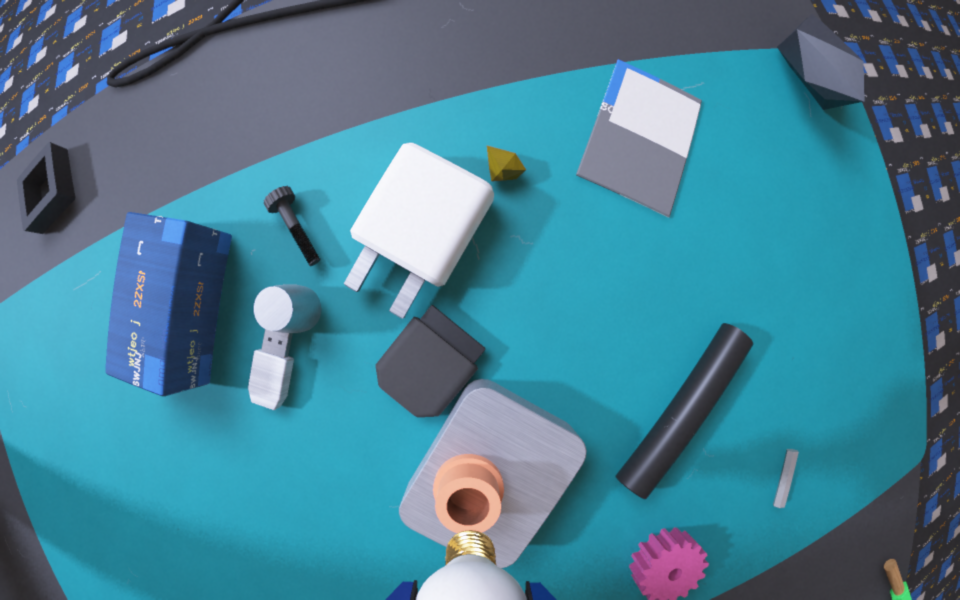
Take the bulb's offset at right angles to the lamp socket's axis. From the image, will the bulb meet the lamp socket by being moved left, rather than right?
Yes
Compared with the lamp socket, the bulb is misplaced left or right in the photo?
Right
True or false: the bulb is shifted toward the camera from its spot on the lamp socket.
True
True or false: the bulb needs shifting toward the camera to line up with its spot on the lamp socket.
False
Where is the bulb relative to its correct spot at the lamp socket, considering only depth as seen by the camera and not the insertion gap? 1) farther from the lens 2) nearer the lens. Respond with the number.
2
